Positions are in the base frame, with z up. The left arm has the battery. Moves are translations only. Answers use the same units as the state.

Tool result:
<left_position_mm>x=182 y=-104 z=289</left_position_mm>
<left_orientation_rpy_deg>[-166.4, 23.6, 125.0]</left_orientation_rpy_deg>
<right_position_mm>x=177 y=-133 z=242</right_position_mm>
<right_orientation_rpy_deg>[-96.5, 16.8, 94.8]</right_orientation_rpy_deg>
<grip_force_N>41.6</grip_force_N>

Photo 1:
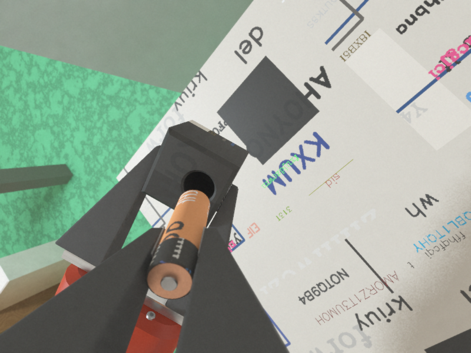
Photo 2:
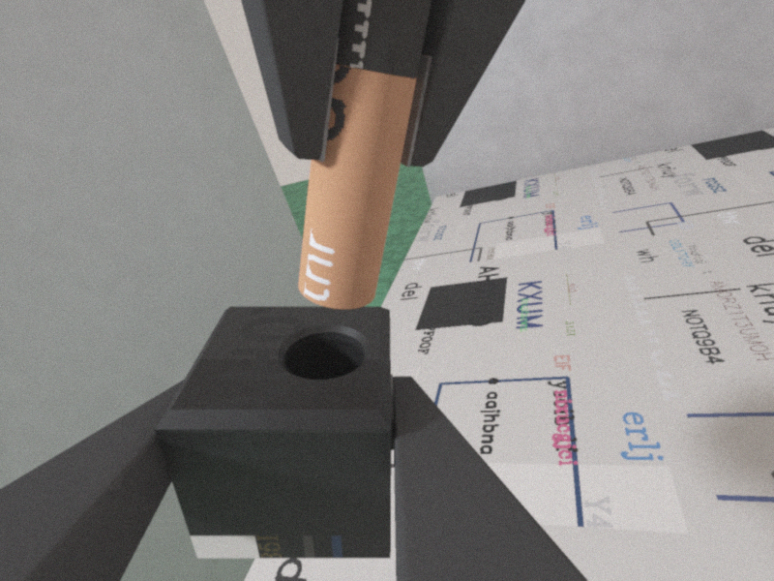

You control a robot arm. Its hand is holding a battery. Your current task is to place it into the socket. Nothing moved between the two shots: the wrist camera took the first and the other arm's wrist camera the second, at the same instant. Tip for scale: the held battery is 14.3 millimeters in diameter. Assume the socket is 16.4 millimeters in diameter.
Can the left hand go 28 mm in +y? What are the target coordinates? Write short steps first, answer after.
Now at x=182 y=-104 z=289
Move by x=0 y=28 z=0
x: 182 + 0 = 182
y: -104 + 28 = -76
z: 289 + 0 = 289
Answer: x=182 y=-76 z=289

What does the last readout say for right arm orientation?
[-96.5, 16.8, 94.8]
